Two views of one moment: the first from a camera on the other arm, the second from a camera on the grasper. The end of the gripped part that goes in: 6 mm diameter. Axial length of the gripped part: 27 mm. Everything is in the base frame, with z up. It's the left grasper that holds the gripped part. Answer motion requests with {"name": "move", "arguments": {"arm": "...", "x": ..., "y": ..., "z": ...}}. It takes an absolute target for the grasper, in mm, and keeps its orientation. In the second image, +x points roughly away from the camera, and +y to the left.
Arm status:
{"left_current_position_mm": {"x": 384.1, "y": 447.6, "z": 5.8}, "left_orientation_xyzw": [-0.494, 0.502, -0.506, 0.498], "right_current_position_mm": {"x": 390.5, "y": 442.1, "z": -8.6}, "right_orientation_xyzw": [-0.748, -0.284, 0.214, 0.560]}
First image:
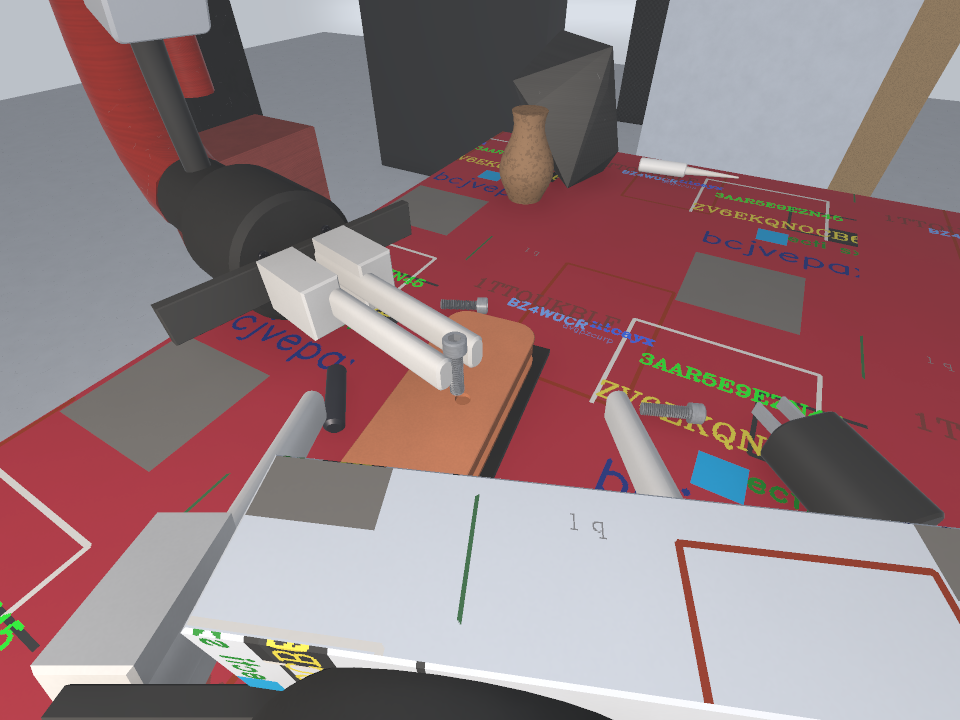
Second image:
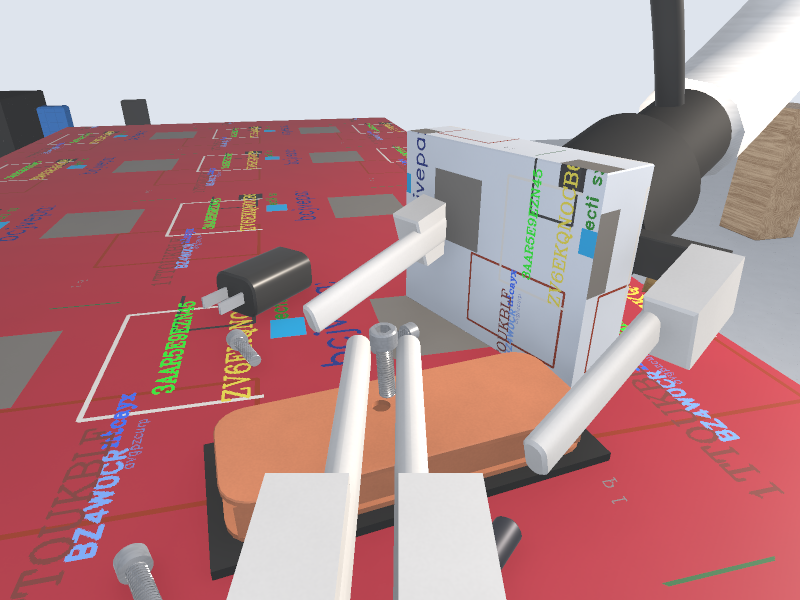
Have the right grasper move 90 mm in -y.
{"name": "move", "arguments": {"arm": "right", "x": 390.5, "y": 352.1, "z": -8.6}}
